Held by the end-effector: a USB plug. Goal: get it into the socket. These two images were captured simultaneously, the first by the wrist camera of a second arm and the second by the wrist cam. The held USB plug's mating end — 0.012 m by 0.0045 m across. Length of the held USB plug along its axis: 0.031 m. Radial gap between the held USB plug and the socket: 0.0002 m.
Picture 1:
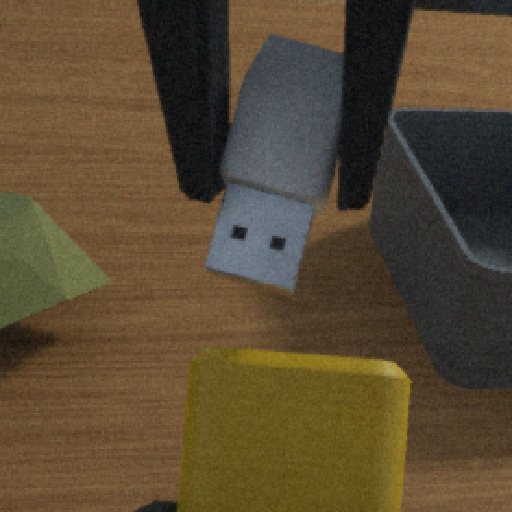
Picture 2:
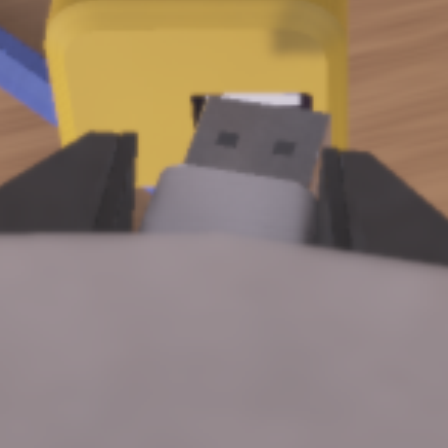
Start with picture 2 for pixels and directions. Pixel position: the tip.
[269, 119]
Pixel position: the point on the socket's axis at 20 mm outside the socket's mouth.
[243, 258]
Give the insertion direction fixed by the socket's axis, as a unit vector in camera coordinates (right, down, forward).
[0.02, -0.68, 0.73]
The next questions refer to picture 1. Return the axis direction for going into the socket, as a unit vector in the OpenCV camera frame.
[-0.08, 1.00, 0.05]
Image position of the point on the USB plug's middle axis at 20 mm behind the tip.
[287, 138]
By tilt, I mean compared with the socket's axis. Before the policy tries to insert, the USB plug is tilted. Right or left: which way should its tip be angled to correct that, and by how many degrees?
Right, 11 degrees
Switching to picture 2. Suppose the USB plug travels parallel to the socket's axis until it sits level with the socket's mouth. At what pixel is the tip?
[273, 55]
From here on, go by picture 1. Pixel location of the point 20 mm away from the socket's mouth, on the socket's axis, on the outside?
[273, 217]
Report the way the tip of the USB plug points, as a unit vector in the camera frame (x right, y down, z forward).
[-0.26, 0.96, 0.04]
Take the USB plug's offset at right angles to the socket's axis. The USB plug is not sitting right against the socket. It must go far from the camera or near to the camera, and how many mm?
Far from the camera, by 7 mm.
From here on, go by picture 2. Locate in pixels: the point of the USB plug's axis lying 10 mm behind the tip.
[245, 194]
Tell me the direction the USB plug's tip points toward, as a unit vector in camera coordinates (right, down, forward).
[0.20, -0.67, 0.71]
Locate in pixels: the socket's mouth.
[252, 111]
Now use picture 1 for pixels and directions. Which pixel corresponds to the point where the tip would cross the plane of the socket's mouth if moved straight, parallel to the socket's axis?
[243, 351]
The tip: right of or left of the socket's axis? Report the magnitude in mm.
3 mm left
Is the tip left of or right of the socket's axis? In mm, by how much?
3 mm left
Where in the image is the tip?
[248, 282]
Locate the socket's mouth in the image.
[263, 357]
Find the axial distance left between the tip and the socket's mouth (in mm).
9
